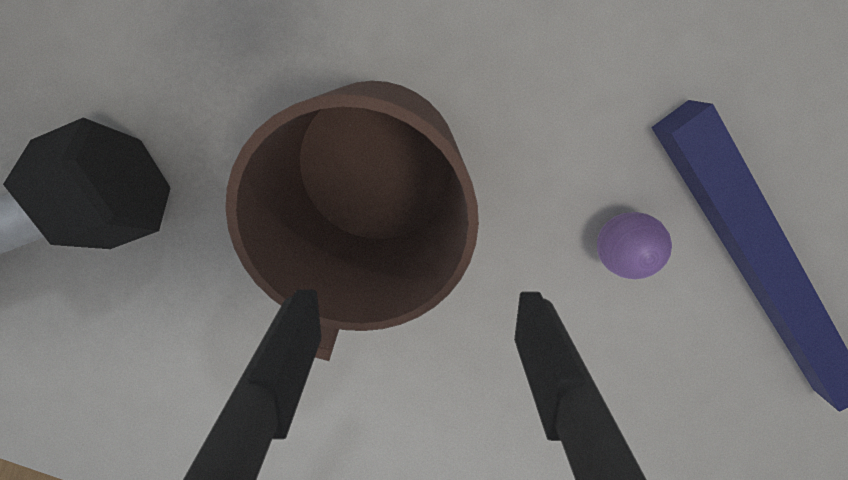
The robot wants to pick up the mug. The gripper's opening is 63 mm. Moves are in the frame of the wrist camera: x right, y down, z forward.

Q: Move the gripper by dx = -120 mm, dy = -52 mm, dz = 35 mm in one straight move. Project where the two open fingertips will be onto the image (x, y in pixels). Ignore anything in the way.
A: [42, 169] and [200, 171]

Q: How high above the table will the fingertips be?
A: 49 mm

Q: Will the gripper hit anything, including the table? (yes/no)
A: yes
